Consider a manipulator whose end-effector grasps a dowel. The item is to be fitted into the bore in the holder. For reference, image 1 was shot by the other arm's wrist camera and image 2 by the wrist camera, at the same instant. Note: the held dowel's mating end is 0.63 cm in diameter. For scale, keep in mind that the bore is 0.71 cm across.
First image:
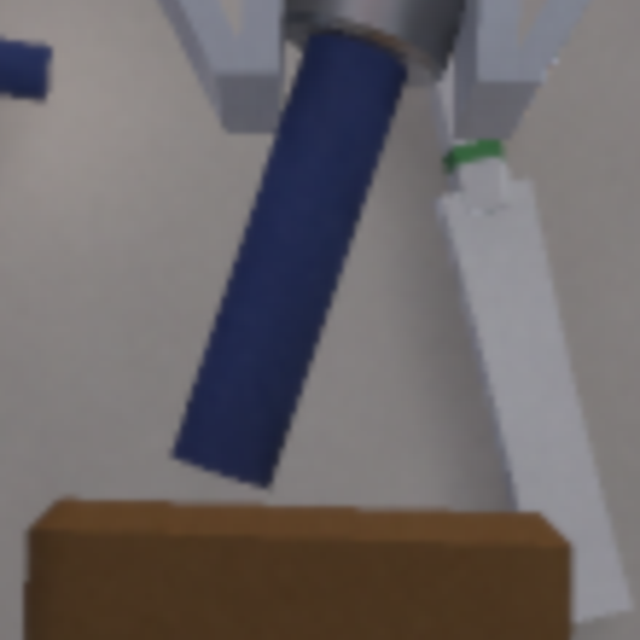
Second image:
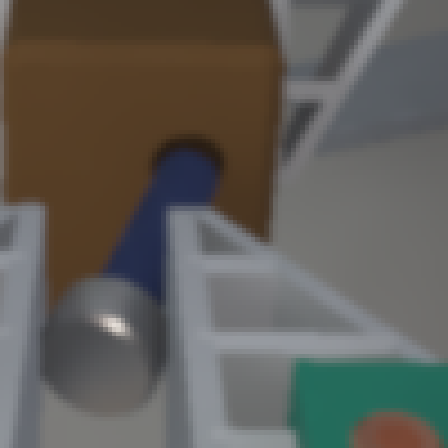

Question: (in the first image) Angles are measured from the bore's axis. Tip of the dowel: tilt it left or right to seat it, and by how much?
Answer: Right by 16°
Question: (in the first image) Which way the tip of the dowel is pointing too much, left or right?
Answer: It points too much to the left.
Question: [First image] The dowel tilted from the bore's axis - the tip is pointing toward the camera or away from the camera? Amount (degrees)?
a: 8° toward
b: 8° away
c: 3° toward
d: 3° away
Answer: d
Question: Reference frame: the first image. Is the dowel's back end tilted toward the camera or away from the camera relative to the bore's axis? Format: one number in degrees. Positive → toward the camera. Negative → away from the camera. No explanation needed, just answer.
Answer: 3
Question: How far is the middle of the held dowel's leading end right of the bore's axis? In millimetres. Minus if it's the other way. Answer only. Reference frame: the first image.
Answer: 0.2
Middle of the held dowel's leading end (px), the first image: (219,473)
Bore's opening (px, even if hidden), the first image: (214,507)
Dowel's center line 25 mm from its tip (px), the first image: (352,71)
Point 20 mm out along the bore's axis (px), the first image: (225,172)
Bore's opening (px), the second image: (189,167)
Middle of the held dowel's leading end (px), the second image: (187,177)
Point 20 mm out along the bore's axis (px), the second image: (199,288)
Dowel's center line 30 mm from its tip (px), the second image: (100,354)
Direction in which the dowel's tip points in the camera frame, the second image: [0.31, -0.43, 0.85]
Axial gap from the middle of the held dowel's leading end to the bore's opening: 2.0 mm
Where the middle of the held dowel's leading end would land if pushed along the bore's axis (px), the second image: (186,167)
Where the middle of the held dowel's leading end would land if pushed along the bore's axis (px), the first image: (218,507)
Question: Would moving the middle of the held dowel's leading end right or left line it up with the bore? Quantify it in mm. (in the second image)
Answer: Right, 0.2 mm
